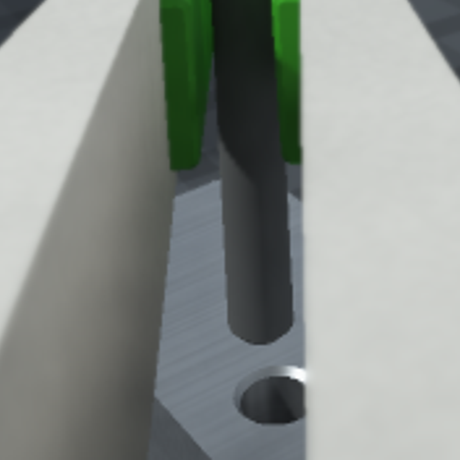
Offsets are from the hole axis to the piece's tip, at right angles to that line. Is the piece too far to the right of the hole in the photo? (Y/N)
N

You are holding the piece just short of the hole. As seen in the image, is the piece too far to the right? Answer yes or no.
No

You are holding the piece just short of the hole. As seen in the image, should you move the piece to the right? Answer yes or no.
Yes
